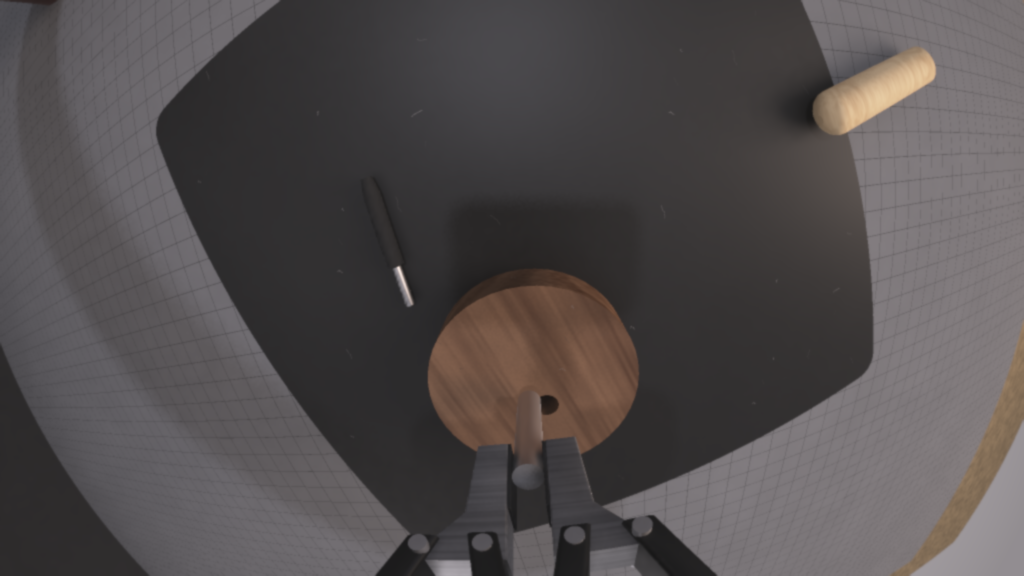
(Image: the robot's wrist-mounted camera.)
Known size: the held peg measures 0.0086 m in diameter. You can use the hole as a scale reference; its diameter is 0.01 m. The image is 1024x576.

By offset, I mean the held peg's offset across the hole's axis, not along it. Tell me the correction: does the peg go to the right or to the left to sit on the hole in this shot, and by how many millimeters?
To the right, 6.6 millimeters
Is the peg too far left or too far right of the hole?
left
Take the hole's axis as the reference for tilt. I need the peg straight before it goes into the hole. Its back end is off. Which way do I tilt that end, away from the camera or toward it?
Away from the camera.
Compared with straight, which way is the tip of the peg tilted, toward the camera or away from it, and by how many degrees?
Away from the camera, 11°
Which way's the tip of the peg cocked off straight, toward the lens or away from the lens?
Away
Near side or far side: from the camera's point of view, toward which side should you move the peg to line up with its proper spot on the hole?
Far side
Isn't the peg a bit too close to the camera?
Yes
